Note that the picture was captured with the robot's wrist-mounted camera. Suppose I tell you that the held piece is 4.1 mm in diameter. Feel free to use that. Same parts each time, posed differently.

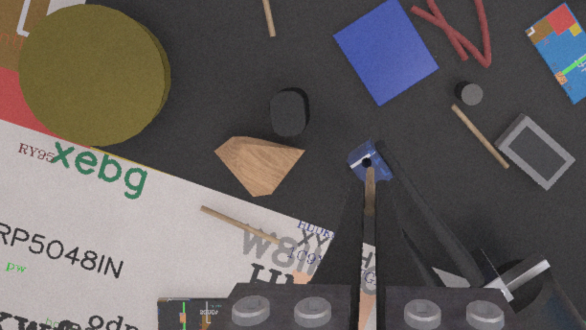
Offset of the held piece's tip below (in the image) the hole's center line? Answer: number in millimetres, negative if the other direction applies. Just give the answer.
1.9
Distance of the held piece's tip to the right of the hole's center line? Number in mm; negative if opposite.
2.3
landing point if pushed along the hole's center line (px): [370, 166]

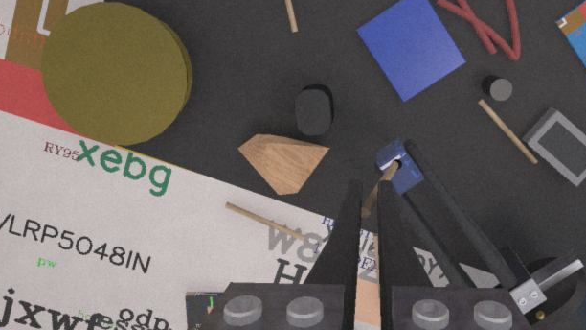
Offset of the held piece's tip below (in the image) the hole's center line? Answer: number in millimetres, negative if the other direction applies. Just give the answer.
-1.4
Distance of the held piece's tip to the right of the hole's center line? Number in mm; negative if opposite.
-1.4
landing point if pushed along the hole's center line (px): [394, 161]

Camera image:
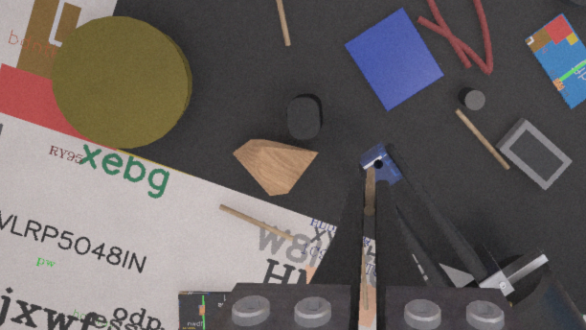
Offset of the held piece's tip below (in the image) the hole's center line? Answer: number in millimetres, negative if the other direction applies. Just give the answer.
-2.9
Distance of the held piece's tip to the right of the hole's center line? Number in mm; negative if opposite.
-4.3
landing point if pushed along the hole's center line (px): [371, 159]
